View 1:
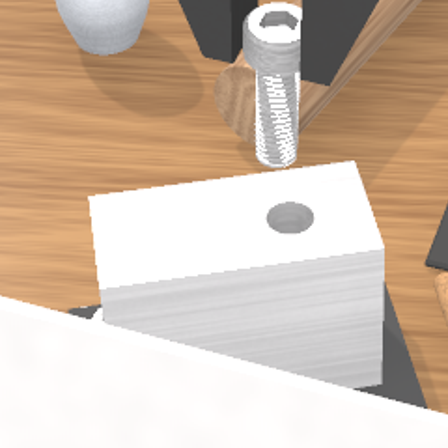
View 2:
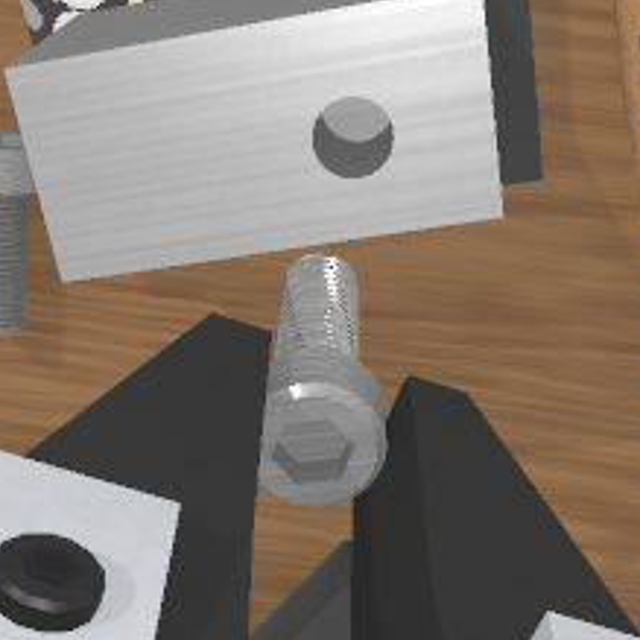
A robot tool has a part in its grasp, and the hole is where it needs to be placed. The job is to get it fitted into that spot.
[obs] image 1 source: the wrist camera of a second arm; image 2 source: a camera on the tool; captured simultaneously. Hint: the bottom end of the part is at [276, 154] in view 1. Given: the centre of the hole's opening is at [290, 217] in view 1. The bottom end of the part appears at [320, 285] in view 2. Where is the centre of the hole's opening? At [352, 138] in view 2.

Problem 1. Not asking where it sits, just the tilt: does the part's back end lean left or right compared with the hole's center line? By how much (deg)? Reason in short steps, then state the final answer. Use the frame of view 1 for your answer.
Tip at [276, 154]
20 mm back along its center line: [278, 46]
If it were straight, that would be at [272, 38]
The difference has a component of 5.8 px right
At about 7.6 px/mm, that's 5.8 / 7.6 = 0.8 mm
Its back end leans asin(0.8 / 20) = 2° that way, so its tip points left
Answer: 2° right
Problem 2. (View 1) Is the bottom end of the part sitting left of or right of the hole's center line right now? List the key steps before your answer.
Tip at [276, 154], hole at [290, 217]
Gap along the axis ≈ 18.4 mm
Pushed straight in, it lands at [279, 250]
Its miss has a component of 12.0 px left
Scale that way ≈ 6.74 px/mm
Offset = 12.0 / 6.74 = 1.8 mm
Answer: left
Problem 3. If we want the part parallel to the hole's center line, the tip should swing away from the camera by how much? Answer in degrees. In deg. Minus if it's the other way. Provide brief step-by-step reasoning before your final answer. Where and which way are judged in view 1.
If it were straight, the part would be seen about 50° from end-on
It's seen about 45° from end-on
Its back end leans 50 - 45 = 5° closer to the camera, so its tip points farther from the camera
Answer: -5
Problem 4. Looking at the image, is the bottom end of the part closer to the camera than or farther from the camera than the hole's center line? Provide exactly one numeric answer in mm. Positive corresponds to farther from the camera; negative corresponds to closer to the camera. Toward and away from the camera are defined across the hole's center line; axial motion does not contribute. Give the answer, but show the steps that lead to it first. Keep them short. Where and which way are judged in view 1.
View 1: tip at [276, 154], hole at [290, 217]
View 2: tip at [320, 285], hole at [352, 138]
Let g be the gap along the axis, d the offset away from view 1's camera, and s the offset to the right in view 1
s ≈ -1.8 mm
In view 1 it looks 8.9 mm out along the axis: 0.74 g + 0.68 d = 8.9
In view 2 it looks 11.3 mm out along the axis: 0.24 g - 0.96 d - 0.12 s = 11.3
Solving: g = 18.4 mm, d = -6.9 mm
Answer: -6.9
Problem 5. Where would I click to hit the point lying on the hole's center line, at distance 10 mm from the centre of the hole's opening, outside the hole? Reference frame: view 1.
[288, 167]
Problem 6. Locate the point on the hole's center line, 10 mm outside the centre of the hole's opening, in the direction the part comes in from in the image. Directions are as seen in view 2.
[348, 169]
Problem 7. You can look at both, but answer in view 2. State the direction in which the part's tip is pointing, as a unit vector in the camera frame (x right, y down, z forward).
[0.06, -0.57, 0.82]
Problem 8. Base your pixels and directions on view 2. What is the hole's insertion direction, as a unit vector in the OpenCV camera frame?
[0.10, -0.50, 0.86]
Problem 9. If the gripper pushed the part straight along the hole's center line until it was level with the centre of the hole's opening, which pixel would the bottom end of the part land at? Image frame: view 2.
[331, 214]
